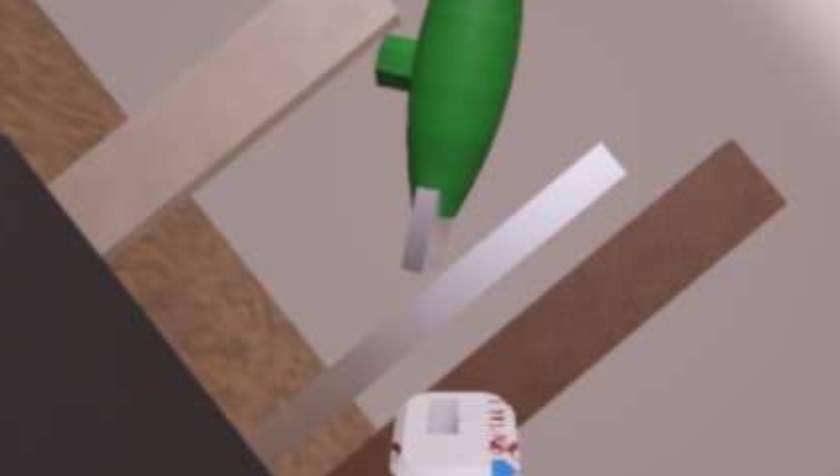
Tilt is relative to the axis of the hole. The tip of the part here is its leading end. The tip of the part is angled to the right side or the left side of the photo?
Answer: It is angled to the left side.
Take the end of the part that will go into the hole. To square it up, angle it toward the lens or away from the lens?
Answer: Away from the lens
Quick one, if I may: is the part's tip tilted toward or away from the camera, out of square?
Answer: Toward
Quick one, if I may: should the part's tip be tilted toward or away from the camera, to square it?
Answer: Away
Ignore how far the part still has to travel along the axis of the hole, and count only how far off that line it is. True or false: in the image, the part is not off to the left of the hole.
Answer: False
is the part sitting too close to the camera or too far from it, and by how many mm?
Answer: too close to the camera, 2.0 mm
